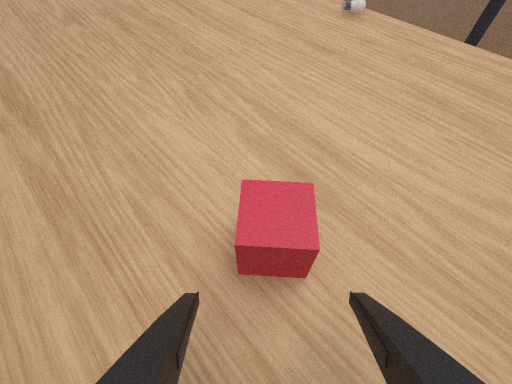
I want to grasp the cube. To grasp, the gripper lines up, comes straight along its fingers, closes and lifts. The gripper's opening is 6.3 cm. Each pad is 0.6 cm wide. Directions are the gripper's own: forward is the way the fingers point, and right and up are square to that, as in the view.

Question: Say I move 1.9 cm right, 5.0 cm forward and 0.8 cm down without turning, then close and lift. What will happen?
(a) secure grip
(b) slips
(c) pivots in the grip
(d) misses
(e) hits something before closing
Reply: e

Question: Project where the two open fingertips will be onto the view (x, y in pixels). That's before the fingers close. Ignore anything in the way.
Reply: (247, 257) and (349, 256)
